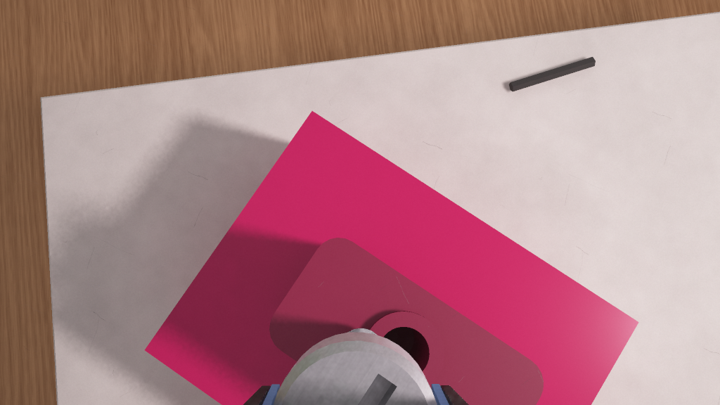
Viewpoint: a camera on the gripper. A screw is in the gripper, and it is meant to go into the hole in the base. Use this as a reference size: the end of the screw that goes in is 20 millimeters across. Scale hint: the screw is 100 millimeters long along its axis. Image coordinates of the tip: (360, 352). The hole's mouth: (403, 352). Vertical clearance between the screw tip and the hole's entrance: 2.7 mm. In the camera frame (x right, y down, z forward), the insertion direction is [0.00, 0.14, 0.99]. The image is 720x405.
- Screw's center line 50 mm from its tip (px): (358, 379)
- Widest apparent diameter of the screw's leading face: 46 px
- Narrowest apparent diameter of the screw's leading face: 45 px
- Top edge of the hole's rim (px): (403, 326)
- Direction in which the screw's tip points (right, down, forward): [0.02, 0.10, 0.99]
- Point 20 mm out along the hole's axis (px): (408, 360)
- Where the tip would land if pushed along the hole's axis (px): (360, 351)
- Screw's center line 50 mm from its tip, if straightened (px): (362, 373)
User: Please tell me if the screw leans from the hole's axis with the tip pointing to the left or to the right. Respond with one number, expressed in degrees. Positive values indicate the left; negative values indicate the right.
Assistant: -1.3
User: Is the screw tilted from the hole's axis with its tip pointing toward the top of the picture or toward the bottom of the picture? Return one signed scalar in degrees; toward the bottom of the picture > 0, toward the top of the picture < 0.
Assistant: -2.2
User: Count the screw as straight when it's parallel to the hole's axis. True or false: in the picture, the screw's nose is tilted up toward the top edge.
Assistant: True
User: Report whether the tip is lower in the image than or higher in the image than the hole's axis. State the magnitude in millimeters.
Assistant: Higher, 1 mm
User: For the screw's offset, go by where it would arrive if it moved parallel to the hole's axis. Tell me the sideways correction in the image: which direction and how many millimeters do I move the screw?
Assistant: Right, 18 mm
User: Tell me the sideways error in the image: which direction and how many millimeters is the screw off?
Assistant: Left, 18 mm
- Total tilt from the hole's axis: 2.5 degrees
